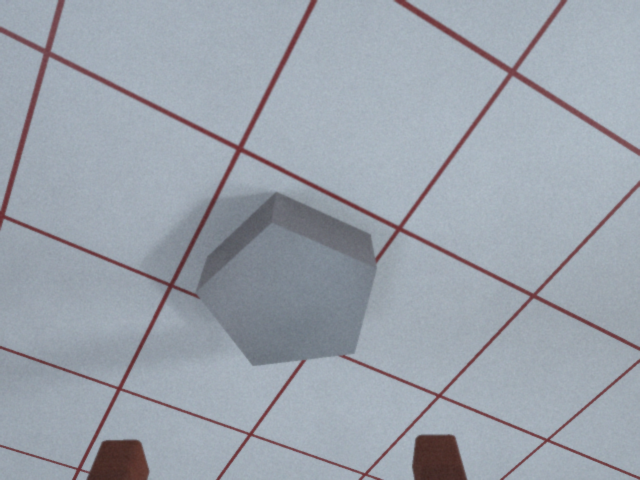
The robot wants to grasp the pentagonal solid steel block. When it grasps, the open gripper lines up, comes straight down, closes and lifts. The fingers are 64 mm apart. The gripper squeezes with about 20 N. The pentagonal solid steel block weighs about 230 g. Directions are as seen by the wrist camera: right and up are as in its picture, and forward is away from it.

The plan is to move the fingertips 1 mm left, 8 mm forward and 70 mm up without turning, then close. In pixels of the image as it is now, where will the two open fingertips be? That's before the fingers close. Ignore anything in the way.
(152, 166) and (403, 163)

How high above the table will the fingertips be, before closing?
10 mm

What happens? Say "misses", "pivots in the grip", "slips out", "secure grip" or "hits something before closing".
misses
